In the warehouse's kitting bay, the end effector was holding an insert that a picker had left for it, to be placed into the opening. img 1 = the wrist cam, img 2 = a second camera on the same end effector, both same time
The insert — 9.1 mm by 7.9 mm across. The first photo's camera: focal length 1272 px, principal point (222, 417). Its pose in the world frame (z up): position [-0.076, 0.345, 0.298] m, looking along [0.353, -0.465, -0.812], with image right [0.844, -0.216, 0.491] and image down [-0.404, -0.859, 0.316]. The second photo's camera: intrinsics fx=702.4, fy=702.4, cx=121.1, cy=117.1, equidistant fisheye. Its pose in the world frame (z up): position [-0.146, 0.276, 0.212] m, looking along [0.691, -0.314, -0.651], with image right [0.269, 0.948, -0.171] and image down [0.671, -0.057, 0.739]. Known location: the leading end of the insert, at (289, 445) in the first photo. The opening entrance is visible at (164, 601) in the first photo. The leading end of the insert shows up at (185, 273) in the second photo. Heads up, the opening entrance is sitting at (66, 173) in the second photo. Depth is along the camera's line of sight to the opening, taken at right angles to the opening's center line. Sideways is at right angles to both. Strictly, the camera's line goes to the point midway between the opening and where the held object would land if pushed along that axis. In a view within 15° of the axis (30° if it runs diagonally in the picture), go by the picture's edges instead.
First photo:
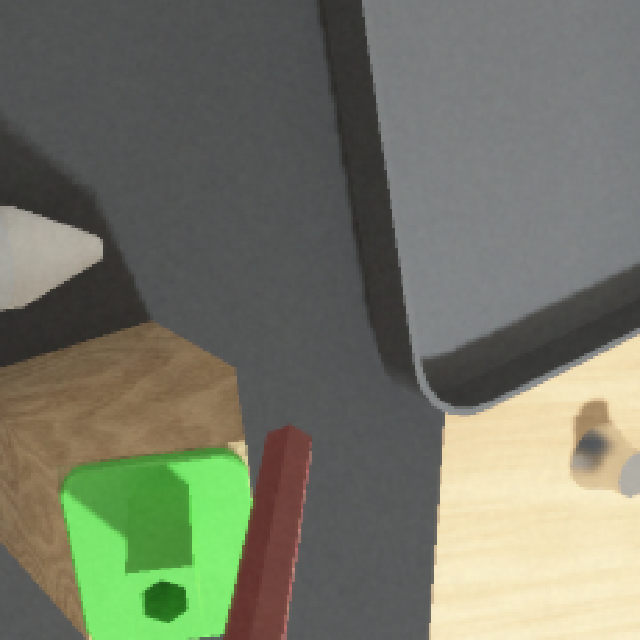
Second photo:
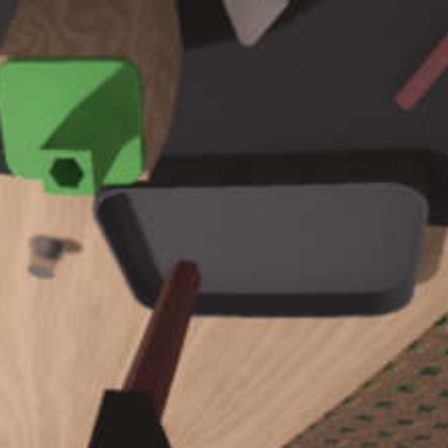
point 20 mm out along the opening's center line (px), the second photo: (42, 208)
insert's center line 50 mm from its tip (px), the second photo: (152, 370)
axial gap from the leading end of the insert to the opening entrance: 3 mm
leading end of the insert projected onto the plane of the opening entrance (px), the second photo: (187, 266)
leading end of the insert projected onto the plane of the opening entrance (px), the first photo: (287, 437)
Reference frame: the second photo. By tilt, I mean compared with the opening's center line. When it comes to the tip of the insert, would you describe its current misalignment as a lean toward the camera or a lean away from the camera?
Away
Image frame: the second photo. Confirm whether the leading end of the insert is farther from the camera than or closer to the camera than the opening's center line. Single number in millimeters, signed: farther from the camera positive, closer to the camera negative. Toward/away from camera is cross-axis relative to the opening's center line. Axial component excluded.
11
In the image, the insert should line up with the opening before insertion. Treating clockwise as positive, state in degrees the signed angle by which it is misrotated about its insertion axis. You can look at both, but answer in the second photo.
+9°
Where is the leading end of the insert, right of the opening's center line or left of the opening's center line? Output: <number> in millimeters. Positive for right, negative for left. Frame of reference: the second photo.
40
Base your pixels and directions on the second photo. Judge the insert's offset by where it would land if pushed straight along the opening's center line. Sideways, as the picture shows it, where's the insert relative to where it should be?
Too far right
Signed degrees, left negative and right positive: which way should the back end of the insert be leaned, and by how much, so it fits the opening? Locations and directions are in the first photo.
+10°
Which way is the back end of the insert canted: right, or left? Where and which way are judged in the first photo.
It's canted left.
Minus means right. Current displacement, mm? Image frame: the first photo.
-26 mm
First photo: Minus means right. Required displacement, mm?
26 mm
